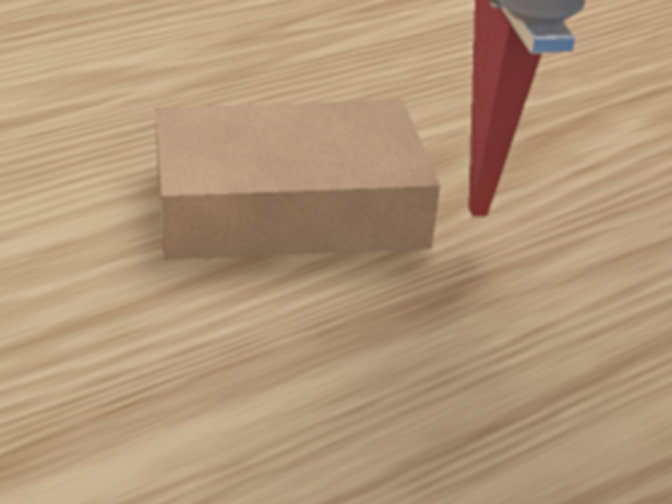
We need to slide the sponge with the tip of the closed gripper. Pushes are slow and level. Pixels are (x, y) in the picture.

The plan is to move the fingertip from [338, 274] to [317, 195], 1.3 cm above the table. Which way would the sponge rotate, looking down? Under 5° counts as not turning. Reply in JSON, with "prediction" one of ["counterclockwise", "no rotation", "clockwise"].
{"prediction": "counterclockwise"}

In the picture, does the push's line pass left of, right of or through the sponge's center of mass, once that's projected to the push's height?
Right of it

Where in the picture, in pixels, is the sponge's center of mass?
[289, 175]
